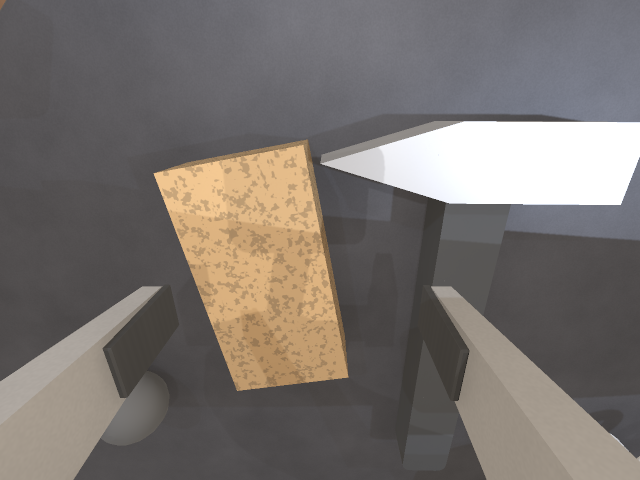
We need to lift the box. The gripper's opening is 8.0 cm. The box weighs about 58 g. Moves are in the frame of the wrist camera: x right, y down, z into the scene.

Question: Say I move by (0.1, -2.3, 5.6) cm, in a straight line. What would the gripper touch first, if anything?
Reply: The box

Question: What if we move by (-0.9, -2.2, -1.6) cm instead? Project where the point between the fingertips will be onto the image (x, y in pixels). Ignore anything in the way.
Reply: (260, 238)

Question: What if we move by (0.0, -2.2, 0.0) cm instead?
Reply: (296, 238)
